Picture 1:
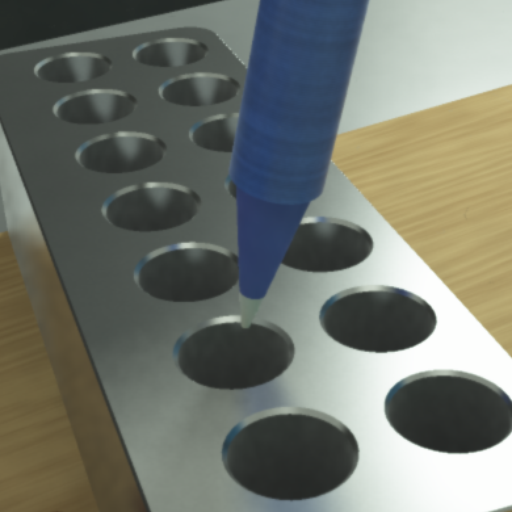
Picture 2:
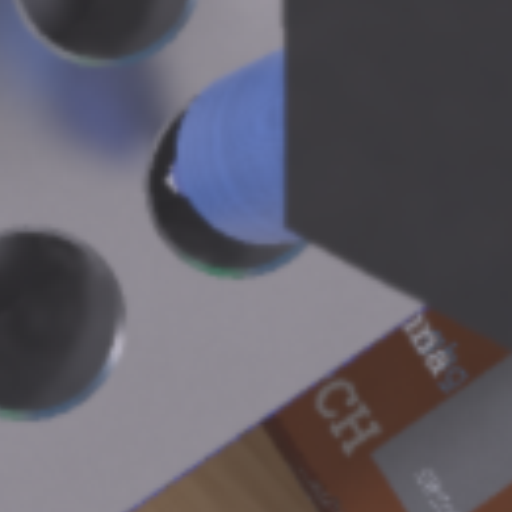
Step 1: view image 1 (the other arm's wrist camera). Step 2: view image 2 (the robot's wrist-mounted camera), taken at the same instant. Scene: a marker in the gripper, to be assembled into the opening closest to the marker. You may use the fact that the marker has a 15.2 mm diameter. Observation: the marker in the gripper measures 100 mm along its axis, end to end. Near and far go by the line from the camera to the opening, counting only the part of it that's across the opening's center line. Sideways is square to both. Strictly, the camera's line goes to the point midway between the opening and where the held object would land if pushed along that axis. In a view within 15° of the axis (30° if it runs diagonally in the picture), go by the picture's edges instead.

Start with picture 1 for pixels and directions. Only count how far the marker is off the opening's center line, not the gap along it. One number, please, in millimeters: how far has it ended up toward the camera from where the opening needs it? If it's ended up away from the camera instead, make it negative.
-7 mm
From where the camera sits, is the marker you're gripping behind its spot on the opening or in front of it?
Behind
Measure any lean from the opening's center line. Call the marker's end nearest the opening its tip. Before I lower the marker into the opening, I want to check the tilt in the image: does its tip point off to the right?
No
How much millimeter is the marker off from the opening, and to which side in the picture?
2 mm to the right
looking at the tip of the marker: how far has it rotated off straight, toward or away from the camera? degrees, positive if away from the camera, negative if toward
+3°
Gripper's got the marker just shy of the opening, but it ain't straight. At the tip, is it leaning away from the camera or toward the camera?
Away
